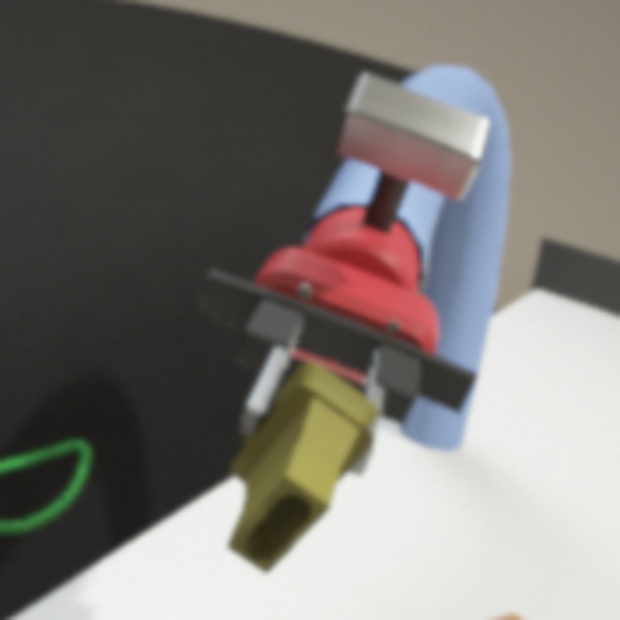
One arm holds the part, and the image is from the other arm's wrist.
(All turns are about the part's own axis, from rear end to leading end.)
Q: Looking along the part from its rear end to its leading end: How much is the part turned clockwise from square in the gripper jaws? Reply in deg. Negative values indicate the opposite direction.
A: -15.8
